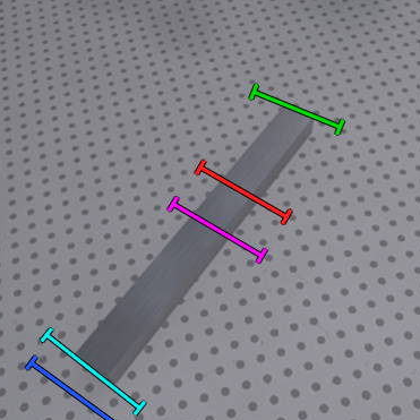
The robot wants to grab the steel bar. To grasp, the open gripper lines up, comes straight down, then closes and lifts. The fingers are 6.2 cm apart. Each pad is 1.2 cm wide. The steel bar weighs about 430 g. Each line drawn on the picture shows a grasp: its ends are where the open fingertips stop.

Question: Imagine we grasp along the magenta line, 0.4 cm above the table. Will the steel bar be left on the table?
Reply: No.
